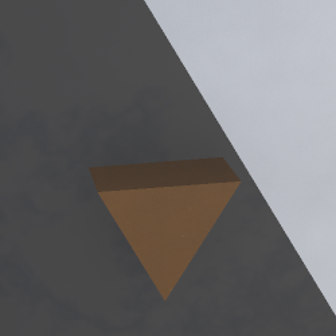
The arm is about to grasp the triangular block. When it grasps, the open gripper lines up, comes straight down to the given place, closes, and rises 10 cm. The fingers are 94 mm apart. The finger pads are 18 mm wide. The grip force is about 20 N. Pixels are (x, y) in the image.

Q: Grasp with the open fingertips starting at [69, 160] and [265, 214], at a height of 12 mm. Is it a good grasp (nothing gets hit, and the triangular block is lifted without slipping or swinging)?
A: Yes
